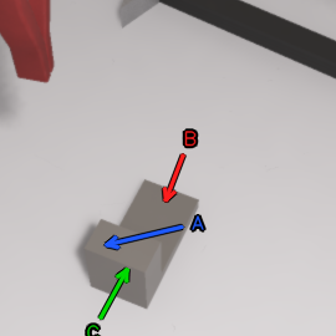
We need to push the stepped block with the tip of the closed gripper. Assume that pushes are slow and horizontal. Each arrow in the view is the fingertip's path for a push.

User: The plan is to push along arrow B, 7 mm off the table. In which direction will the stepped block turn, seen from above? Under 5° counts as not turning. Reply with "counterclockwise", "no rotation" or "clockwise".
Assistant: no rotation
